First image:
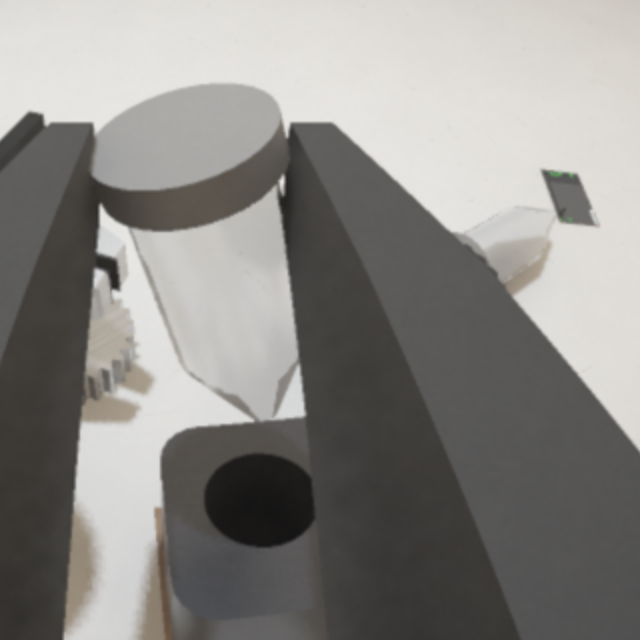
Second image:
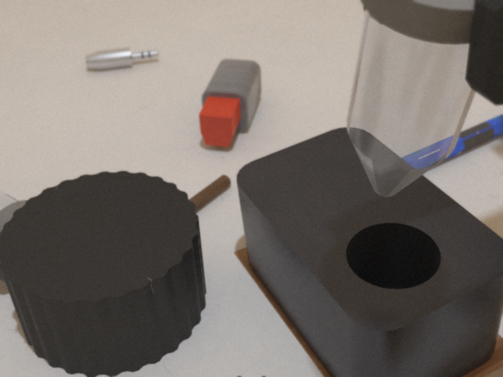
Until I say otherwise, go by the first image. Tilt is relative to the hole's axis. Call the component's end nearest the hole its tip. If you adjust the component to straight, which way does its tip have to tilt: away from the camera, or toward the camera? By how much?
Toward the camera, 3 degrees

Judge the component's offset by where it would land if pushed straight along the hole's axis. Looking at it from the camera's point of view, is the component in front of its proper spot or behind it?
behind

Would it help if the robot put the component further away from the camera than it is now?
No

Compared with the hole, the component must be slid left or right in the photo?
Right

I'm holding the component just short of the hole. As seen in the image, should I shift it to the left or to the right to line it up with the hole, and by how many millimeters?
To the right, 2.0 mm

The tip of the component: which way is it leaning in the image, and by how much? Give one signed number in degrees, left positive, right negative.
-14°

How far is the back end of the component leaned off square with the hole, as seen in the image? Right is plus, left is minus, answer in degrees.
-14°

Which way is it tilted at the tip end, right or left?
right
